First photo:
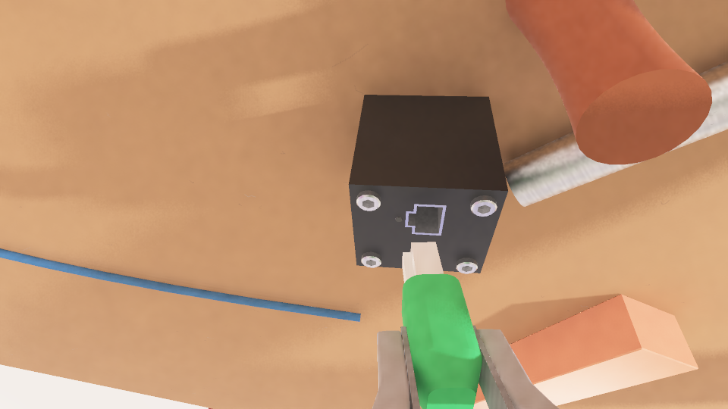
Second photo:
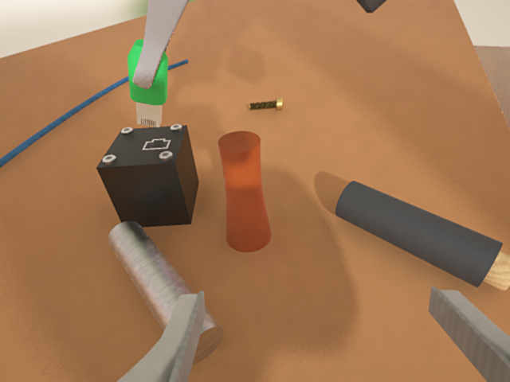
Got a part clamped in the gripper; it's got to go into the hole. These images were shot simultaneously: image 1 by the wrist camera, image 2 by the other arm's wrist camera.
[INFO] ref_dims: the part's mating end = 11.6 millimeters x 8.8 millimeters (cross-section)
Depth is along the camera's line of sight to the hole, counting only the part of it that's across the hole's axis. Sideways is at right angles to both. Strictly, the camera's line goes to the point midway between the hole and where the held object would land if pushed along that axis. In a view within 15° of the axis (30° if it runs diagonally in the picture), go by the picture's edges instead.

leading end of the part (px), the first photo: (422, 258)
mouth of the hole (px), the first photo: (428, 220)
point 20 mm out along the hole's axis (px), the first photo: (429, 278)
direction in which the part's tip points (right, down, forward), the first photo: [0.01, -0.54, 0.84]
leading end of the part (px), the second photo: (149, 122)
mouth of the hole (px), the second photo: (156, 144)
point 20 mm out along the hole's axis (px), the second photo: (147, 111)
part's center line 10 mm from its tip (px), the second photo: (149, 106)
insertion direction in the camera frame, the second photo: [0.06, 0.78, 0.62]
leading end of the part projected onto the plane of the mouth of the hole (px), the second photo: (155, 143)
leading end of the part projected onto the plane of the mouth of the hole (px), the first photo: (422, 221)
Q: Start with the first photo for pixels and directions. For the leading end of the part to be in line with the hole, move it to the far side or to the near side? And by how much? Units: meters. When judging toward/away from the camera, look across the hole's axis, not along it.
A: 0.001 m to the near side
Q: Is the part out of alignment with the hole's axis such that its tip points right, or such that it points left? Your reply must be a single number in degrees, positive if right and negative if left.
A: -7
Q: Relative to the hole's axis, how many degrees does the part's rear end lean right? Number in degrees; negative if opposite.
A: 7
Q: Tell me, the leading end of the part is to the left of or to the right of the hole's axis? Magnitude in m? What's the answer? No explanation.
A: 0.002 m left
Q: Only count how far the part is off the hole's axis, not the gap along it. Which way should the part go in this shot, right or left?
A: It should go right.
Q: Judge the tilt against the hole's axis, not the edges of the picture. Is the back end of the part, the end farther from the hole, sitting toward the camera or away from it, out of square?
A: Toward the camera
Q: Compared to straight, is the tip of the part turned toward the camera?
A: No
